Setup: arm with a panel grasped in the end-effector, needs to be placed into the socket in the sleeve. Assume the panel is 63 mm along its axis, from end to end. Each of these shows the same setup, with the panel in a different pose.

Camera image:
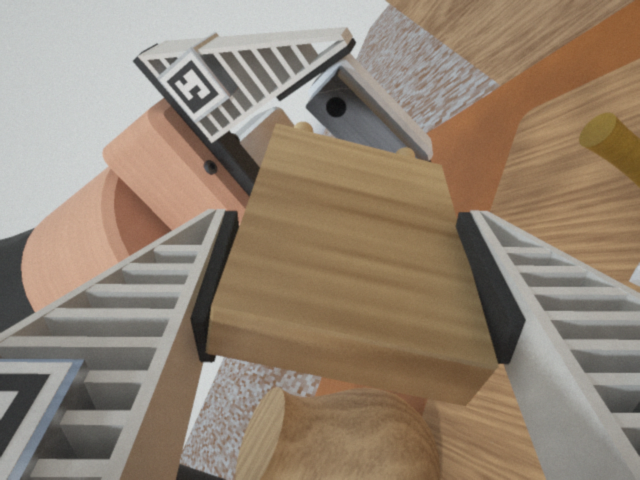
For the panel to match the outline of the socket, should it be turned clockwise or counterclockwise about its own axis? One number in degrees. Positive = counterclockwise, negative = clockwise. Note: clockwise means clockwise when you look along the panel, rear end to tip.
-29
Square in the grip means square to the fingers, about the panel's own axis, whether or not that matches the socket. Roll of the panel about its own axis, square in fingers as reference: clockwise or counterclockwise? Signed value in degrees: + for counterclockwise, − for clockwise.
-13
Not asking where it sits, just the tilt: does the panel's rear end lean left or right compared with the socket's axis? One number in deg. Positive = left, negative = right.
-5
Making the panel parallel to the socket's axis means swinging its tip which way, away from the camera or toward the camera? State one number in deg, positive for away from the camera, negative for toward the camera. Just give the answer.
+4
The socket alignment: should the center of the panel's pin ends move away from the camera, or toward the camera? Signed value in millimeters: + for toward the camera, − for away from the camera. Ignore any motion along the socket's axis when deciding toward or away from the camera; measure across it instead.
-4.9
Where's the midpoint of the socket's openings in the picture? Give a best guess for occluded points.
(368, 140)
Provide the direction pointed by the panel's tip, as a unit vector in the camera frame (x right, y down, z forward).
[0.07, -0.62, 0.79]

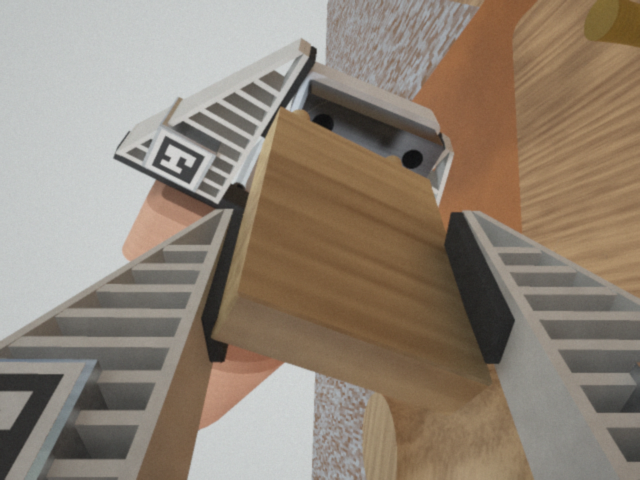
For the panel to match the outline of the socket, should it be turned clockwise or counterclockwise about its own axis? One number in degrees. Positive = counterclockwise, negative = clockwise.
+5
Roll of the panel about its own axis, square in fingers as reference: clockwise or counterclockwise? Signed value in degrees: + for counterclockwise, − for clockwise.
-27
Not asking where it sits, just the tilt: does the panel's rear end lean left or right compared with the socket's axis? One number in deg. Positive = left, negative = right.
+1
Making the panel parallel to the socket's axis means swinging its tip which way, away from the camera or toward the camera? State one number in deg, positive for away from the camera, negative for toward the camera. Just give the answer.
+2
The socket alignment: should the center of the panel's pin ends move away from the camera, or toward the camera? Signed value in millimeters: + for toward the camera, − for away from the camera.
-4.0
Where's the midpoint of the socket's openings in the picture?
(368, 142)
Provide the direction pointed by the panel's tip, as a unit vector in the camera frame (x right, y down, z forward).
[0.03, -0.62, 0.78]

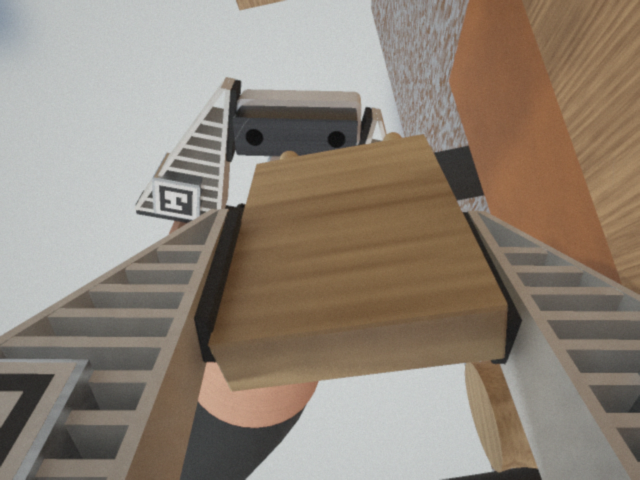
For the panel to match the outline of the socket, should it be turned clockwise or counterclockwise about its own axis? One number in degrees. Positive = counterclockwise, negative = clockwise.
-11
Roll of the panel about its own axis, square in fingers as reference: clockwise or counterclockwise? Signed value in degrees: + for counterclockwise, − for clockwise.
+11
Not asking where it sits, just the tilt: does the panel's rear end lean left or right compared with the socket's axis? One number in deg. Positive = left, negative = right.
-2
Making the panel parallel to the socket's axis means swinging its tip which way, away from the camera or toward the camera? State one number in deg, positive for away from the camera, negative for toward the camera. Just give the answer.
-1
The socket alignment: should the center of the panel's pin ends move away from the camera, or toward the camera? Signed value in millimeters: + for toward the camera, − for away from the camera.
-10.8
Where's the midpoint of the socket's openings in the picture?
(295, 138)
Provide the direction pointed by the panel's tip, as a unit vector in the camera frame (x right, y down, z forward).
[0.00, -0.57, 0.82]

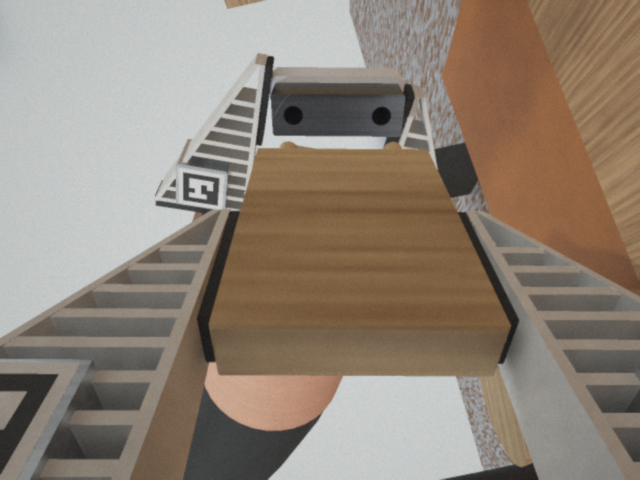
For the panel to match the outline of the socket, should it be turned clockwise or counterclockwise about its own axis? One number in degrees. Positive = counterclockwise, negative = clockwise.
0
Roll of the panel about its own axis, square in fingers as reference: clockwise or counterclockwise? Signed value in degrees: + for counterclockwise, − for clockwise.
0
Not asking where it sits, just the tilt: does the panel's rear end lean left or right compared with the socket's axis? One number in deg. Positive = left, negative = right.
0
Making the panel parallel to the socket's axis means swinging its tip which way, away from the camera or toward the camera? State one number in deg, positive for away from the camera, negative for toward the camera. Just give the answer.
0
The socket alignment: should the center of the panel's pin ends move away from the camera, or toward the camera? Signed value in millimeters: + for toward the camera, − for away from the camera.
0.0
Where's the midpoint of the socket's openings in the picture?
(337, 115)
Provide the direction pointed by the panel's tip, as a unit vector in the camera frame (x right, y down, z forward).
[0.00, -0.57, 0.82]

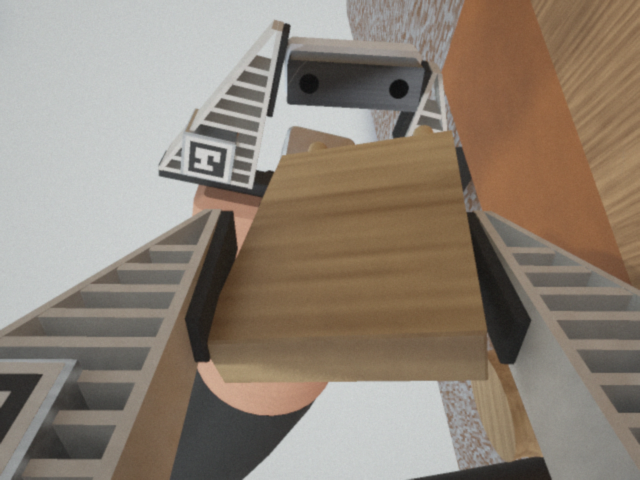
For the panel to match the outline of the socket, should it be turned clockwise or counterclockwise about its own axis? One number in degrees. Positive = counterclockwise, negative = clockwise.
-17
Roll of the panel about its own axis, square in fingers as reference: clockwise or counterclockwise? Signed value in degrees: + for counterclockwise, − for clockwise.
+14
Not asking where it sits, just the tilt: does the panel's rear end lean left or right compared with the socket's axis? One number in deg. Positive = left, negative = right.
+9
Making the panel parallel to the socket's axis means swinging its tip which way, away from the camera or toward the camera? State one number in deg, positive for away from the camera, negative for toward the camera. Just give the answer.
+2
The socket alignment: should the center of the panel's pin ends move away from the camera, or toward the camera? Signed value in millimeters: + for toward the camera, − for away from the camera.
+5.8
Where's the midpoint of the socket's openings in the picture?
(354, 86)
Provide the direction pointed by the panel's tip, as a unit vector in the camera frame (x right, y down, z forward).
[0.15, -0.62, 0.77]

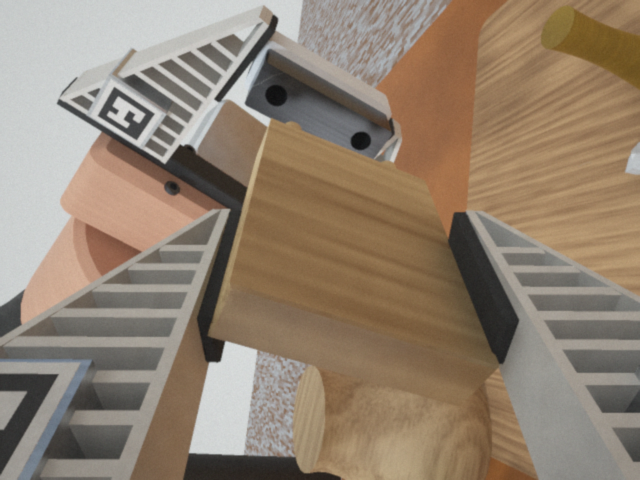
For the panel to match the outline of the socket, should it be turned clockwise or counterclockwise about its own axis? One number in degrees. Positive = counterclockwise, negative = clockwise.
-7
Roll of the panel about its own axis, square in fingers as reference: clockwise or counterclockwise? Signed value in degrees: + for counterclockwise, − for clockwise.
-23
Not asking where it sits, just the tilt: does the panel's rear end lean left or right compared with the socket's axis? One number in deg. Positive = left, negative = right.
0
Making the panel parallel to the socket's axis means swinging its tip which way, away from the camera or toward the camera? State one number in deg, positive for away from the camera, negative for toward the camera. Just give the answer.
-4
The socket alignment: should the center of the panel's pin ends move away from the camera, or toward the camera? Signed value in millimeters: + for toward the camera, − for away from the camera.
+3.0
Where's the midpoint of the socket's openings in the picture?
(320, 119)
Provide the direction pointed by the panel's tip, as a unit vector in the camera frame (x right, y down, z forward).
[0.00, -0.57, 0.82]

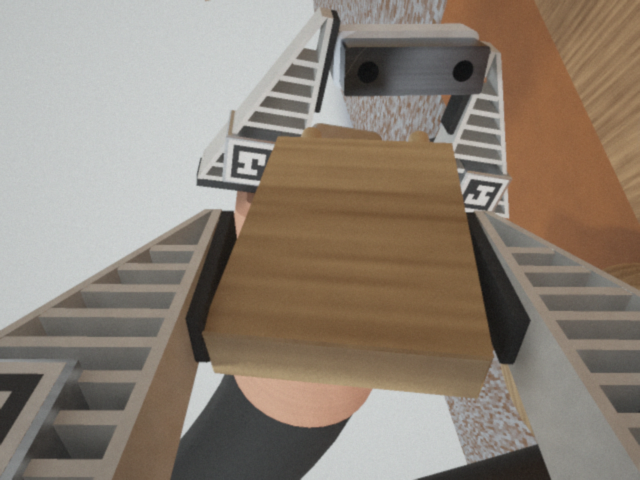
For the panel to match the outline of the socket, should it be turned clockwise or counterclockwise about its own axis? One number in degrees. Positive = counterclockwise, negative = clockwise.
-2
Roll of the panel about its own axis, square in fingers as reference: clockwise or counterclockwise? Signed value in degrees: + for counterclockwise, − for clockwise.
+2
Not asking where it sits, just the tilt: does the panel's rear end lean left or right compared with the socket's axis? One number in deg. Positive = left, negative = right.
+11
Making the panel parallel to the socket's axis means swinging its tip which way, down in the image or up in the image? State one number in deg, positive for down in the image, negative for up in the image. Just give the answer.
+6
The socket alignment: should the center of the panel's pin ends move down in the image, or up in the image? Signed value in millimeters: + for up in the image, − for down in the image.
+9.9
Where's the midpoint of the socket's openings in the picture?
(416, 71)
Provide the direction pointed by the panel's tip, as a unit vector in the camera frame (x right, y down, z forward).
[0.12, -0.65, 0.75]

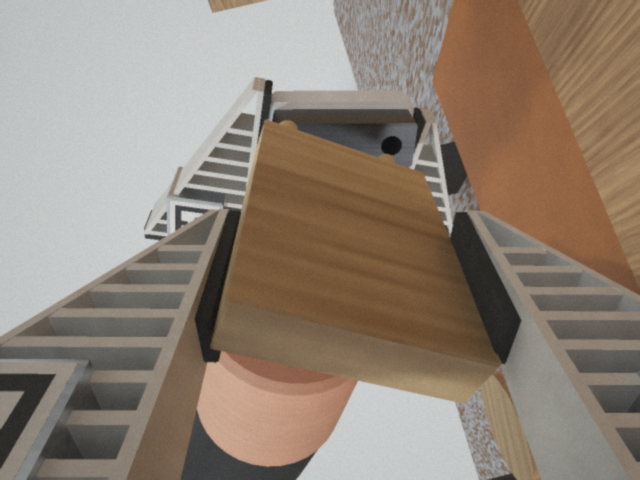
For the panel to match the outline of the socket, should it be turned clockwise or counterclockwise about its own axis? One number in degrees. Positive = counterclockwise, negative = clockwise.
+20
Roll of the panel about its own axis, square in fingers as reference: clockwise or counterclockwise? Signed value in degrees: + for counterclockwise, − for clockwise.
-20
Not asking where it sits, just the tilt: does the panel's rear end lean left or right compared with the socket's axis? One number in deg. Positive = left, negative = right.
+1
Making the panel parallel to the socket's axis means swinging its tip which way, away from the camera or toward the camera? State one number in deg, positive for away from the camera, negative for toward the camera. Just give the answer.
+2
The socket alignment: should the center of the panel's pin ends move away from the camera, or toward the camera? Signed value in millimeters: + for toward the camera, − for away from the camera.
-4.3
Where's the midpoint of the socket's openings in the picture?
(343, 146)
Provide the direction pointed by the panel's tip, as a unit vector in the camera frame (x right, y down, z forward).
[-0.02, -0.60, 0.80]
